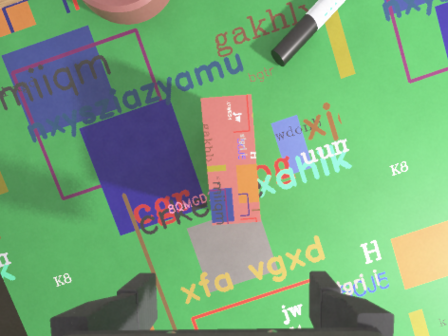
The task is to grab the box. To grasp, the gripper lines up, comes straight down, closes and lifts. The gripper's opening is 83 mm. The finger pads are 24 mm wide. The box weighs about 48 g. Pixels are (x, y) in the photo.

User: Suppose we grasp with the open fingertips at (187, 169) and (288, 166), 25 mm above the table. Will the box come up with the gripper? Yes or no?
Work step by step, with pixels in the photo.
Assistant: Way in: clear.
The fingers overlap it by 45 mm from their tips.
Width at the pads: 33 mm
Once gripped, the pads press on it head-on.
Weight: about 48 g
Center of mass: (234, 164), 2 mm horizontally from the middle of where it's gripped
The pads can hold that.
Answer: Yes
